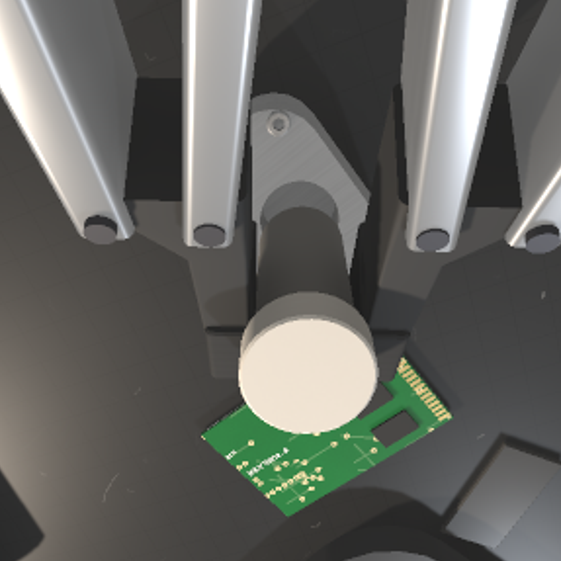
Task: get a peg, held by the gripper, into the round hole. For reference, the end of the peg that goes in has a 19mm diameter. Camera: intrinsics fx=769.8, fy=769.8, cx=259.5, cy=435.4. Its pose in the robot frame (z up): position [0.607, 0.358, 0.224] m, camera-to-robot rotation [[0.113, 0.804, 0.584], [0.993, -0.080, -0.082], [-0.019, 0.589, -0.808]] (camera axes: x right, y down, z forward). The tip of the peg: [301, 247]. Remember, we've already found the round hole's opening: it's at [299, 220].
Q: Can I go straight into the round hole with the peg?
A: Yes. It's lined up and straight, so push it straight in.

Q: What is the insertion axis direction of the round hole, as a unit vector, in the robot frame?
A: [0.00, 0.00, -1.00]

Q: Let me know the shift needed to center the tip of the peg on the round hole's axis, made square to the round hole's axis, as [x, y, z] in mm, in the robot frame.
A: [0.0, 0.0, 0.0]

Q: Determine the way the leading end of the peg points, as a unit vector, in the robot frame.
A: [0.00, 0.00, -1.00]

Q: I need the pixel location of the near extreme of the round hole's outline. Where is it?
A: [297, 181]

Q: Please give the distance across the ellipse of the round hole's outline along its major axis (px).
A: 79

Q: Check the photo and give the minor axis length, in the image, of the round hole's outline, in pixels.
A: 76

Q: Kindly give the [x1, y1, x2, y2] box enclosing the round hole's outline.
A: [260, 181, 338, 257]

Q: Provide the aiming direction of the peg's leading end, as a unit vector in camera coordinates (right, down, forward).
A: [0.02, -0.59, 0.81]

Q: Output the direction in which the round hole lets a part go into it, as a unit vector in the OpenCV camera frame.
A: [0.02, -0.59, 0.81]

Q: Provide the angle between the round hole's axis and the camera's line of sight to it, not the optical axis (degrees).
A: 21

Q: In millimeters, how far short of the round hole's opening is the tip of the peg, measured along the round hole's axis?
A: 17 mm

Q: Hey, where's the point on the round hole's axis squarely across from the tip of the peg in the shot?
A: [301, 247]

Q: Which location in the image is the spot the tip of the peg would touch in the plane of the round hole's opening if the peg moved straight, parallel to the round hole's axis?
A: [299, 220]
